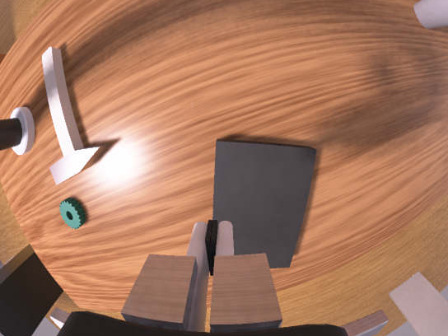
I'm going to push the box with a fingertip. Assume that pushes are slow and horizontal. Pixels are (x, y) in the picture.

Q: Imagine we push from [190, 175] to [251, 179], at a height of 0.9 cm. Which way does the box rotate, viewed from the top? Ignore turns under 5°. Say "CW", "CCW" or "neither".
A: CW

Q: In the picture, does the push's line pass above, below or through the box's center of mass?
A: Above it

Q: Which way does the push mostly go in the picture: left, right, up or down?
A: right
